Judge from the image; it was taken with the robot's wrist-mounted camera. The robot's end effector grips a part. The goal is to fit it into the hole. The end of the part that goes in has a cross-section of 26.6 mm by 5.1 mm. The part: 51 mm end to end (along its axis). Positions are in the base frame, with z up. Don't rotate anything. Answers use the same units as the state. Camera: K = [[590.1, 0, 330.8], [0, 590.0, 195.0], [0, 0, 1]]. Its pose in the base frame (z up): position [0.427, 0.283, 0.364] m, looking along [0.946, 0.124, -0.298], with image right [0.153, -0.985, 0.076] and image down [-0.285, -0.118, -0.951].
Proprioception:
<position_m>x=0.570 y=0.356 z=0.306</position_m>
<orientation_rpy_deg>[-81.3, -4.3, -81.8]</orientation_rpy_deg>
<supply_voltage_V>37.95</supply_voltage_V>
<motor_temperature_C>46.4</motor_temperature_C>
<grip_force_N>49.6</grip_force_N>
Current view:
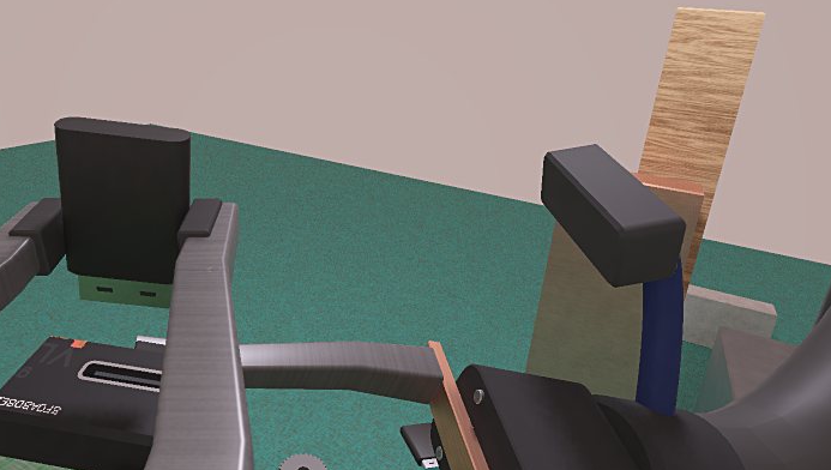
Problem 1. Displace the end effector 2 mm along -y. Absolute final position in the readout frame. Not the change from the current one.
x=0.570 y=0.354 z=0.306
